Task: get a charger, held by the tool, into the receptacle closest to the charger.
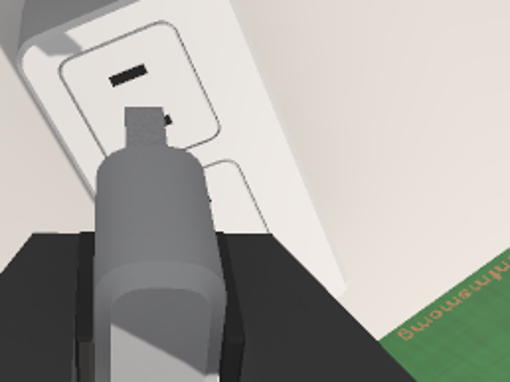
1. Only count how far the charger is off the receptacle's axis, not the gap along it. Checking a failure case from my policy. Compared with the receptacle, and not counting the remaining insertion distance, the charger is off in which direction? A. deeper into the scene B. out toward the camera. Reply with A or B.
B
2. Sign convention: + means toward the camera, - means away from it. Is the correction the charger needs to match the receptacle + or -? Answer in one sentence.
The correction is -.
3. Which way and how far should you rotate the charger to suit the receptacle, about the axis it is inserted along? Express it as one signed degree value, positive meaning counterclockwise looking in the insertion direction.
+24°
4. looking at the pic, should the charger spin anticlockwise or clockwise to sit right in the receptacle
anticlockwise
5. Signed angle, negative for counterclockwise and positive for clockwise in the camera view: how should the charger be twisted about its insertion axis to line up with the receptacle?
-24°
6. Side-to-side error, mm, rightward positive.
-1 mm
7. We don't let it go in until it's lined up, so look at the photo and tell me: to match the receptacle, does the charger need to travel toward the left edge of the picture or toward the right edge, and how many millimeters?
Toward the right edge, 1 mm
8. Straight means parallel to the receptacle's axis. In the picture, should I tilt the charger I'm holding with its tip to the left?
Yes
